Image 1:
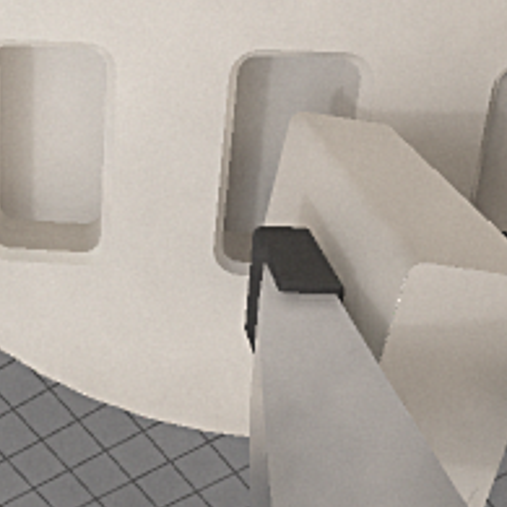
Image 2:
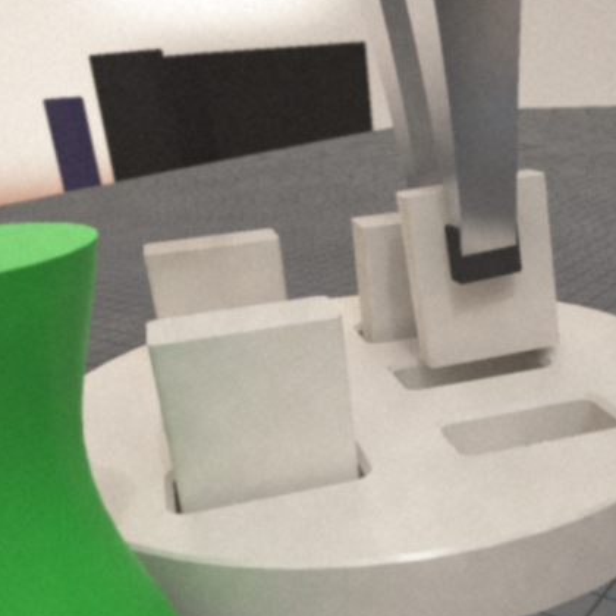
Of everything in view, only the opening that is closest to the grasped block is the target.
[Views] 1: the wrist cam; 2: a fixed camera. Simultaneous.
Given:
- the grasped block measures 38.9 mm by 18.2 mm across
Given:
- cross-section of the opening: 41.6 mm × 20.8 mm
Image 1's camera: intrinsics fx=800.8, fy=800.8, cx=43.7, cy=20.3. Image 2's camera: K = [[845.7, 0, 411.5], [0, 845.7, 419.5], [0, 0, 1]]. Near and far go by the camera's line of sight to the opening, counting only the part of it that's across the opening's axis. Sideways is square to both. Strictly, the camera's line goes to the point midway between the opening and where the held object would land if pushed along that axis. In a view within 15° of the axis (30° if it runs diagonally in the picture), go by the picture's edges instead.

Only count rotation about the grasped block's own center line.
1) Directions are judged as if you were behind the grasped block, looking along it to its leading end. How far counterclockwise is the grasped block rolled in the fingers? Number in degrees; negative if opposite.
-8
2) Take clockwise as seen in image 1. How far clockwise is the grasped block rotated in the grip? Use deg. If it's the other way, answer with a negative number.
8
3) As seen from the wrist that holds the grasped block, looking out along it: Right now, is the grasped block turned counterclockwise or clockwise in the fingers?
Clockwise
